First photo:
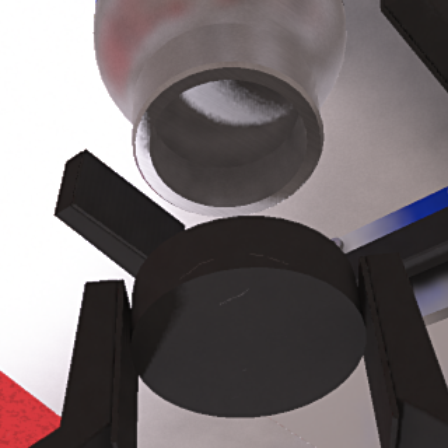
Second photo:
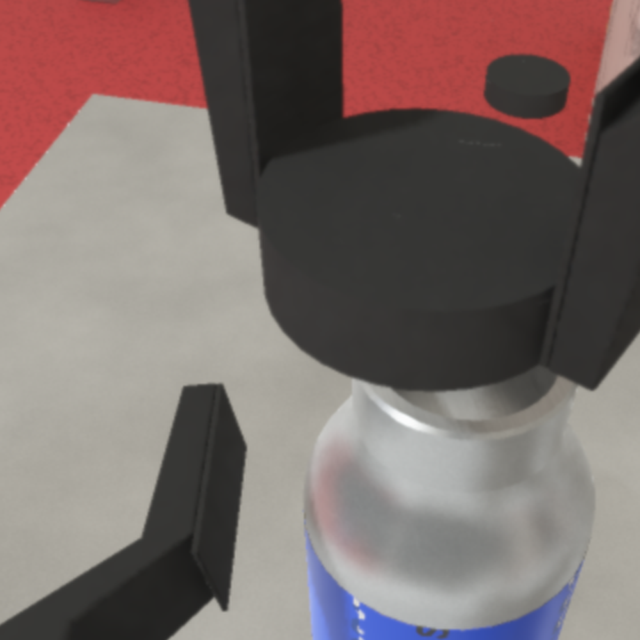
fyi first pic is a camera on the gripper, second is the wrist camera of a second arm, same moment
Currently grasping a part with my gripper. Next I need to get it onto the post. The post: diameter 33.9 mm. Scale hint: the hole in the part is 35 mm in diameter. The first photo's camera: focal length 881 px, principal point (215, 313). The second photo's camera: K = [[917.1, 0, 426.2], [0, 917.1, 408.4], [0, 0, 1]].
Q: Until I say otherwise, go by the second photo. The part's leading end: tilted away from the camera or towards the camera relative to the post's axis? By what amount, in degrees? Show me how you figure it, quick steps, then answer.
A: If it were straight, the part would be seen about 51° from end-on
It's seen about 51° from end-on
Its back end leans 51 - 51 = 0°
Answer: 0°
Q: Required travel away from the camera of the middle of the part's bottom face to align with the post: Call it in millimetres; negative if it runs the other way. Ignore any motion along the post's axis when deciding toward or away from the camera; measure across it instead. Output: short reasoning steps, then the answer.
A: The second photo: leading end at (424, 278), post at (466, 350)
The first photo: leading end at (243, 297), post at (228, 148)
Let g be the gap along the axis, d the offset away from the second photo's camera, and s the offset to the right in the second photo
s ≈ -6.5 mm
In the second photo it looks 7.9 mm out along the axis: 0.73 g + 0.69 d + 0.02 s = 7.9
In the first photo it looks 25.2 mm out along the axis: 0.61 g - 0.68 d - 0.4 s = 25.2
Solving: g = 23.0 mm, d = -12.6 mm
Answer: 12.6
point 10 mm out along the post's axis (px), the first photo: (231, 185)
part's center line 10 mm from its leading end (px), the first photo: (247, 342)
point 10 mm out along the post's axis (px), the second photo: (473, 298)
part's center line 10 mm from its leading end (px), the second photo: (429, 208)
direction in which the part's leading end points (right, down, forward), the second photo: [-0.06, 0.68, 0.73]
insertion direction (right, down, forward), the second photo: [-0.06, 0.68, 0.73]
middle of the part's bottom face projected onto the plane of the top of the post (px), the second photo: (415, 408)
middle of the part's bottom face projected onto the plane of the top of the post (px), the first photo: (236, 208)
